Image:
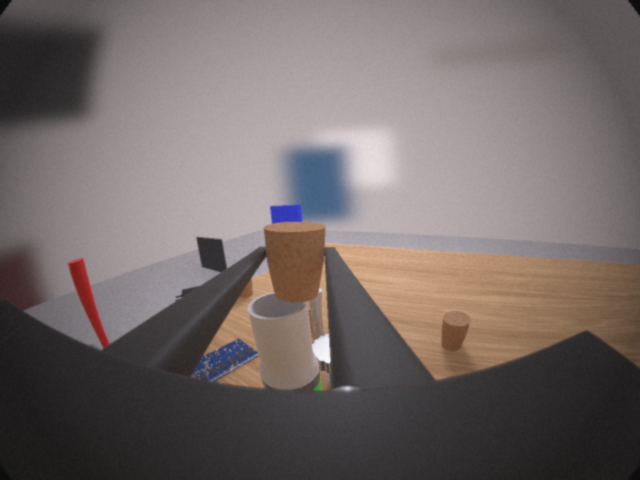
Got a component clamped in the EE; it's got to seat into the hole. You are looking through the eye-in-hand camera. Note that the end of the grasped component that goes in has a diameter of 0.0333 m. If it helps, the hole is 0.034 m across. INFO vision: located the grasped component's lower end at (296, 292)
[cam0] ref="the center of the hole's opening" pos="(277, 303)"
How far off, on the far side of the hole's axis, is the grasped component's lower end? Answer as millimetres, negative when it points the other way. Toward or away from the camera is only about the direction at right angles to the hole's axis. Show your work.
Leading end at (296, 292), hole at (277, 303)
Gap along the axis ≈ 8.3 mm
Pushed straight in, it lands at (298, 304)
Its miss has a component of 3.5 px towards the camera
Scale that way ≈ 0.72 px/mm
Offset = 3.5 / 0.72 = 4.9 mm
Answer: -4.9
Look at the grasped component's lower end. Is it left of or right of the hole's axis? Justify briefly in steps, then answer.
Leading end at (296, 292), hole at (277, 303)
Gap along the axis ≈ 8.3 mm
Pushed straight in, it lands at (298, 304)
Its miss has a component of 20.7 px right
Scale that way ≈ 1.57 px/mm
Offset = 20.7 / 1.57 = 13.2 mm
Answer: Right
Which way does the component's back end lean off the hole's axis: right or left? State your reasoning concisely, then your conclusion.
Leading end at (296, 292)
30 mm back along its center line: (295, 245)
If it were straight, that would be at (290, 245)
The difference has a component of 4.1 px right
At about 1.73 px/mm, that's 4.1 / 1.73 = 2.4 mm
Its back end leans asin(2.4 / 30) = 5° that way, so its leading end points left
Answer: Right
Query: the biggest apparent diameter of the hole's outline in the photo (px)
52
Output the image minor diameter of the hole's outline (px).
24
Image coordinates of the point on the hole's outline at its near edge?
(277, 316)
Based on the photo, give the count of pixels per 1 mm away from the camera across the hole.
0.7
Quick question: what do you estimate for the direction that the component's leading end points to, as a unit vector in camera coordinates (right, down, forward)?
[0.00, 0.98, 0.22]
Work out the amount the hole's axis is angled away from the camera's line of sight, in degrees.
63
